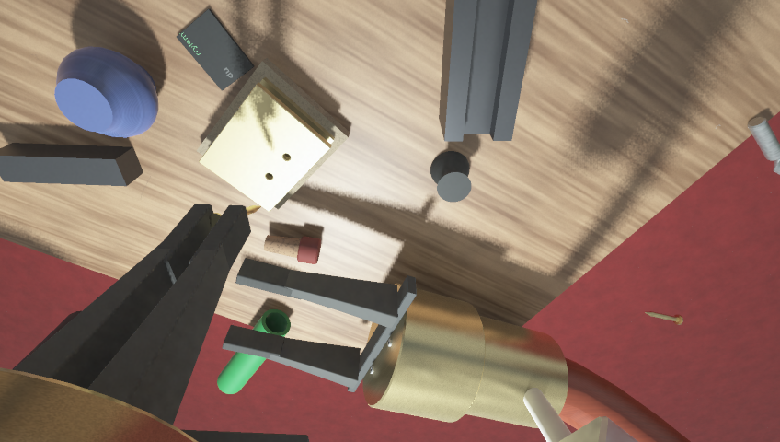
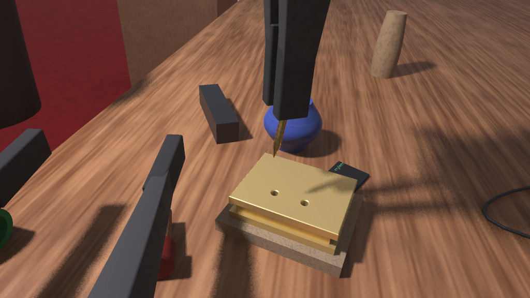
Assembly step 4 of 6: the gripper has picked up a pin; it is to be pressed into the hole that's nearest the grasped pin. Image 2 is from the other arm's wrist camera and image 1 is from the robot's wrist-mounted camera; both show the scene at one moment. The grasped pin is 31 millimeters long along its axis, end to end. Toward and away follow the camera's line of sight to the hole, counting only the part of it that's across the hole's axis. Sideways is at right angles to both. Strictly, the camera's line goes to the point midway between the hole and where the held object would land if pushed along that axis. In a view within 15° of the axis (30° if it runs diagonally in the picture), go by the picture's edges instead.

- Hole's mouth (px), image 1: [269, 176]
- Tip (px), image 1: [260, 206]
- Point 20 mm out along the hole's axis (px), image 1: [258, 194]
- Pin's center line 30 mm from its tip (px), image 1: [218, 221]
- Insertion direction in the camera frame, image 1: [0.02, -0.57, 0.82]
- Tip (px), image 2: [273, 157]
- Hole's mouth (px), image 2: [274, 192]
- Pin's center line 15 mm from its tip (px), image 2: [281, 128]
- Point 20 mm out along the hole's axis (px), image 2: [277, 163]
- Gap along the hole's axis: 26.0 mm
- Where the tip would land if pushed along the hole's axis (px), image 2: [270, 197]
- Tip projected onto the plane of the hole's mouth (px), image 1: [274, 182]

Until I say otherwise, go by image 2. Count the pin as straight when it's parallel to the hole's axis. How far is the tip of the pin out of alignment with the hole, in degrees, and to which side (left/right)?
9.0 degrees, left

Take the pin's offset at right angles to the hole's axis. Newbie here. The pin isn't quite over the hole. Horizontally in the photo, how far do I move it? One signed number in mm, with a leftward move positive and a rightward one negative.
-2.2 mm

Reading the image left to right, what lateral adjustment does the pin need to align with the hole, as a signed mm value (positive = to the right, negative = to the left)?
+2.2 mm

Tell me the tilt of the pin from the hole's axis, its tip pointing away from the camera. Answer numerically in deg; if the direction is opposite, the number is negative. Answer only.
-23.8

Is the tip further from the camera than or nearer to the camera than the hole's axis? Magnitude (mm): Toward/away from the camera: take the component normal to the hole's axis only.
Nearer, 3.8 mm

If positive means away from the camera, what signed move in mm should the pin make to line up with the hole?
+3.8 mm

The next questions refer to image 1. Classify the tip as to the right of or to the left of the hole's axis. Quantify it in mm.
Right, 4.2 mm

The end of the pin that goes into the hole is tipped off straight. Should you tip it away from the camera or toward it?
toward

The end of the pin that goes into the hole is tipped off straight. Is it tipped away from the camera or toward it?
away
